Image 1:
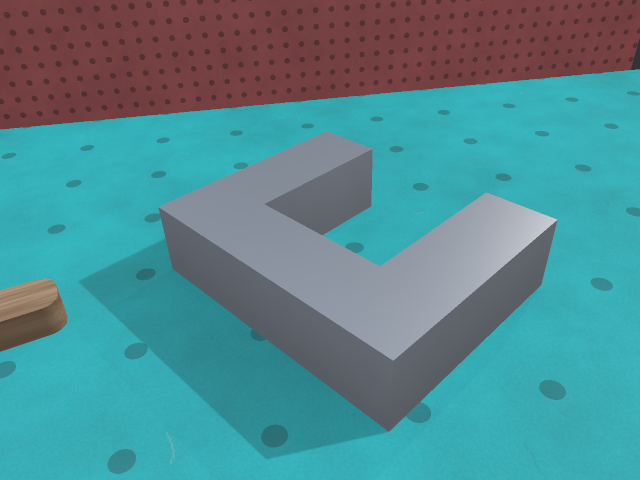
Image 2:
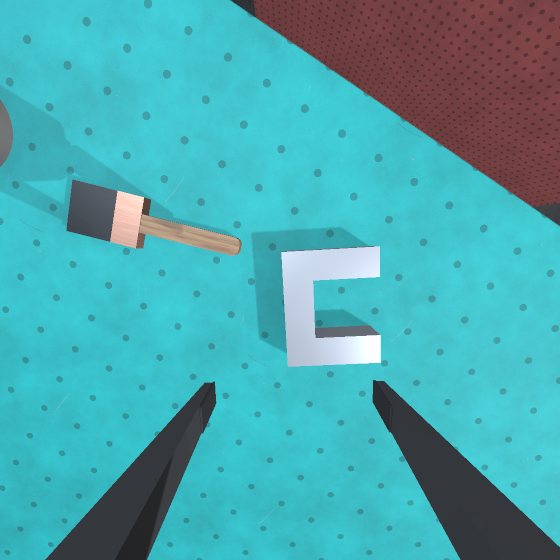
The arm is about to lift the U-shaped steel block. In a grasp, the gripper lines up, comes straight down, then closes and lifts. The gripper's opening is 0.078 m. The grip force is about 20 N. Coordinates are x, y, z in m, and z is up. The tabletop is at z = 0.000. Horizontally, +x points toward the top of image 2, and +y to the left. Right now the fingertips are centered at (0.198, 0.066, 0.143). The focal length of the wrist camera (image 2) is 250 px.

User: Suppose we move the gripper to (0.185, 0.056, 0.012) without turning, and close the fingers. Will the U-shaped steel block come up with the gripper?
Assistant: No.

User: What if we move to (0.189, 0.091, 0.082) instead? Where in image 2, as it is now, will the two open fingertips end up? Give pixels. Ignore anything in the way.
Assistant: (205, 354) and (309, 353)

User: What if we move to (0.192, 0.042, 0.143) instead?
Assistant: (263, 403) and (421, 402)

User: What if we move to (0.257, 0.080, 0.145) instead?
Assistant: (180, 276) and (349, 273)

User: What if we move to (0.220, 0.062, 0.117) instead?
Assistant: (233, 332) and (365, 330)
